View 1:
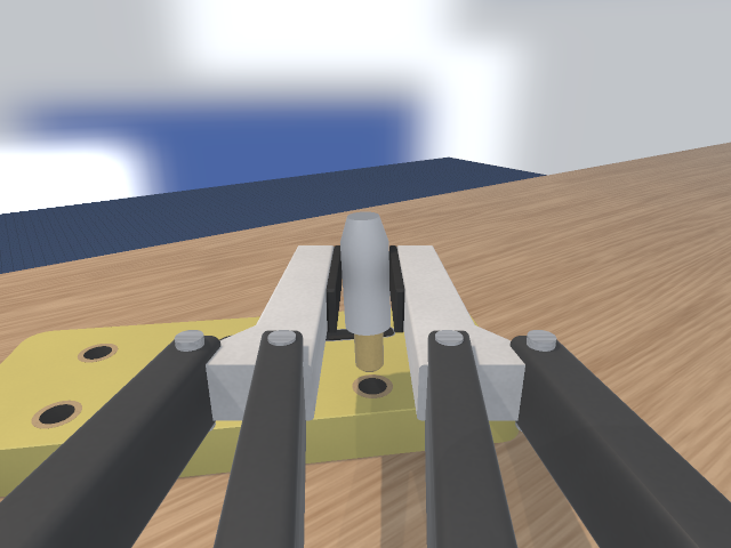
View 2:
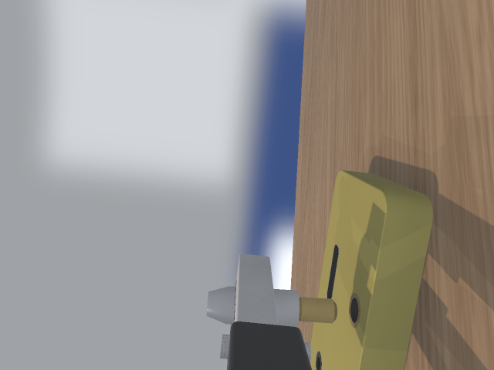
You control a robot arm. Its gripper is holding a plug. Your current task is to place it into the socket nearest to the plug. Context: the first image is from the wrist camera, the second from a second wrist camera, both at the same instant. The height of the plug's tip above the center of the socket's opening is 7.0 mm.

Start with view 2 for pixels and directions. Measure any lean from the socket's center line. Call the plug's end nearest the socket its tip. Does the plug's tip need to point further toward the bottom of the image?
Yes
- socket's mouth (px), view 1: [372, 386]
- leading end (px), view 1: [369, 366]
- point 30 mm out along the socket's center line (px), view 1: [373, 294]
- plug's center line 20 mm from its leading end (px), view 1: [367, 305]
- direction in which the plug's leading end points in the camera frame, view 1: [0.04, 0.93, 0.37]
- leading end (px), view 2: [335, 311]
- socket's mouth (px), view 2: [354, 310]
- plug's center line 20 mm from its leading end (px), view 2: [279, 307]
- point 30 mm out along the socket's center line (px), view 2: [271, 302]
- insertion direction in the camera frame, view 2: [0.99, 0.11, 0.04]
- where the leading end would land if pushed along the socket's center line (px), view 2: [354, 312]
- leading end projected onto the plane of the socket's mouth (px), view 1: [369, 386]

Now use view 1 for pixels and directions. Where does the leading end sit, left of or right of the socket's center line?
left

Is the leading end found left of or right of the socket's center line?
left

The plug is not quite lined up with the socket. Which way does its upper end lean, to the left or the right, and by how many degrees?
To the left, 2°
